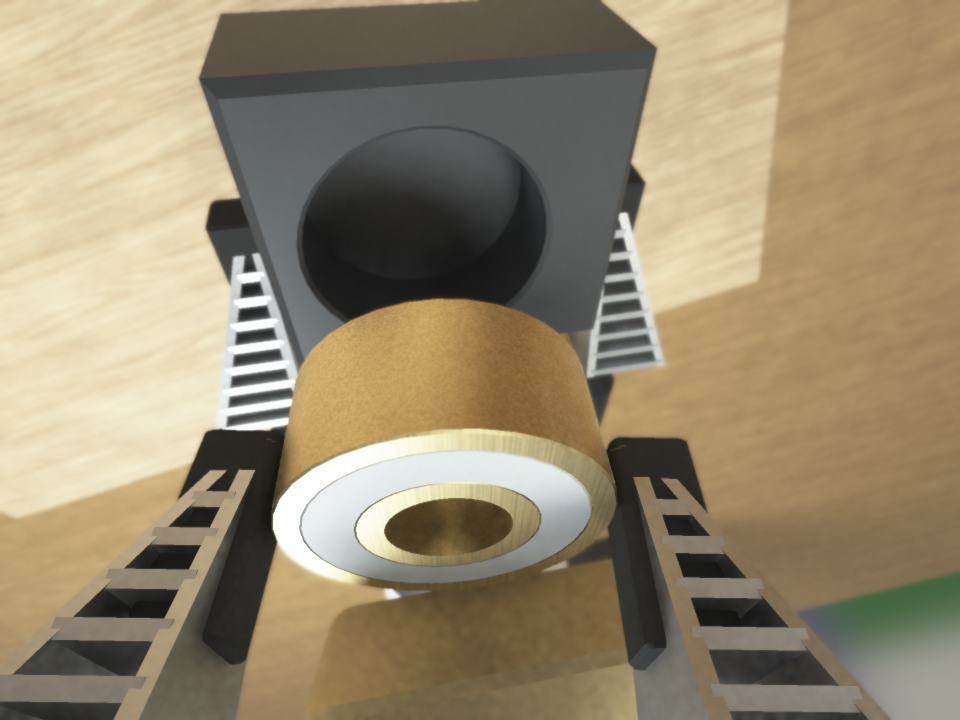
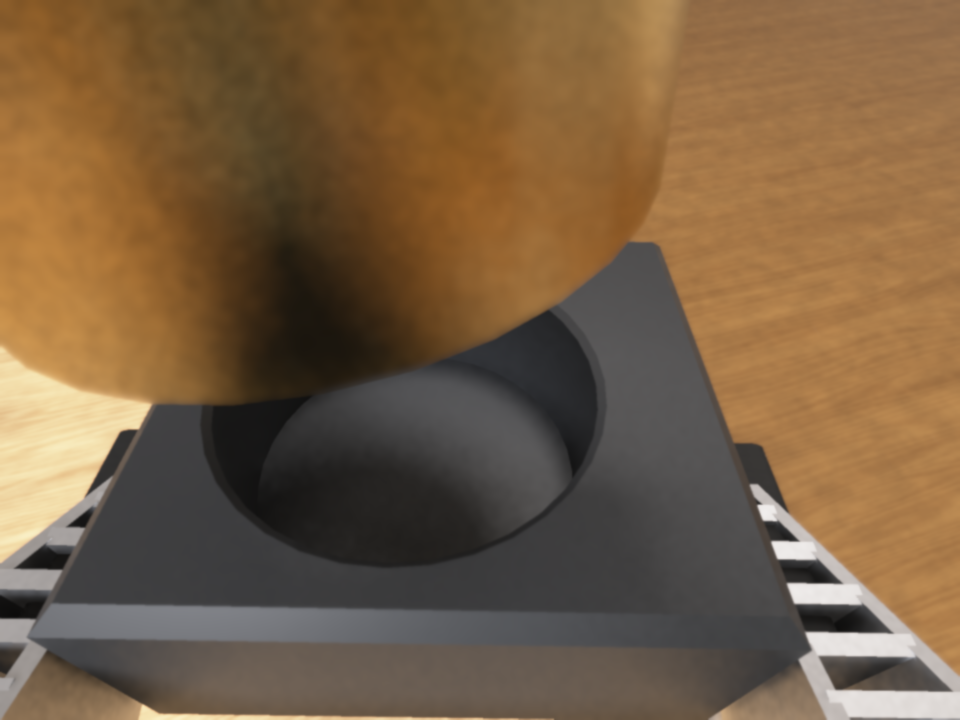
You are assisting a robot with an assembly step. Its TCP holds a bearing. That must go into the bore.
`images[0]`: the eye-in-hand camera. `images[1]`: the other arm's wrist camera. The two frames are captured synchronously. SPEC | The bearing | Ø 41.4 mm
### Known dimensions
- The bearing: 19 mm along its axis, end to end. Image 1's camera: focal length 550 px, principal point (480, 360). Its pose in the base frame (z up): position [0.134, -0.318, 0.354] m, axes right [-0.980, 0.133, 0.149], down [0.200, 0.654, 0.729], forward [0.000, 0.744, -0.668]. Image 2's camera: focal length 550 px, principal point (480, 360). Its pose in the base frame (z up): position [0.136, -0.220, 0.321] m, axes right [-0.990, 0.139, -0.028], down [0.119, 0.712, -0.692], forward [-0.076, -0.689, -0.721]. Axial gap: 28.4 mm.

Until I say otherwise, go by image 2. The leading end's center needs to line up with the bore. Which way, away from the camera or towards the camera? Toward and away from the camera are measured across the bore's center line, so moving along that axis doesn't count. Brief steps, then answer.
Image 2: leading end at (332, 156), bore at (409, 375)
Image 1: leading end at (443, 406), bore at (430, 251)
Let g be the gap along the axis, d the offset away from image 2's camera, and s the offset to the right in image 2
s ≈ -3.9 mm
In image 2 it looks 14.7 mm out along the axis: 0.67 g + 0.74 d + 0.04 s = 14.7
In image 1 it looks 21.8 mm out along the axis: 0.6 g - 0.8 d - 0.06 s = 21.8
Solving: g = 28.4 mm, d = -5.6 mm
Answer: away
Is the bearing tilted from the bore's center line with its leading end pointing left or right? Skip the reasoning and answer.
right
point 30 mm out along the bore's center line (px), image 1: (462, 383)
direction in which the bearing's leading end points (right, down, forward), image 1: [-0.08, -0.74, 0.67]
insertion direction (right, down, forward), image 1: [-0.21, -0.72, 0.66]
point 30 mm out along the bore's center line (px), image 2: (383, 93)
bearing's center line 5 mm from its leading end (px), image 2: (308, 75)
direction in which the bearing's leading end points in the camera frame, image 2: [0.09, 0.68, 0.72]
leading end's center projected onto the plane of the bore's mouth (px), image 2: (377, 421)
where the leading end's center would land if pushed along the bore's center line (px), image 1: (417, 282)
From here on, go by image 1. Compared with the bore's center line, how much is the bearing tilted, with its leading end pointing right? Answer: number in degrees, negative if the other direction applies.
7
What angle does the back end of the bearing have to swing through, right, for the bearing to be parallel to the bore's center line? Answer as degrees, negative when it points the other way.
7
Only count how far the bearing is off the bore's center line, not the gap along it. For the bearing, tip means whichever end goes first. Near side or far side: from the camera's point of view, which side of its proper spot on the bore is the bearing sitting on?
Far side
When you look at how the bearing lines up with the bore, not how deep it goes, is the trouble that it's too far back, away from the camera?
Yes
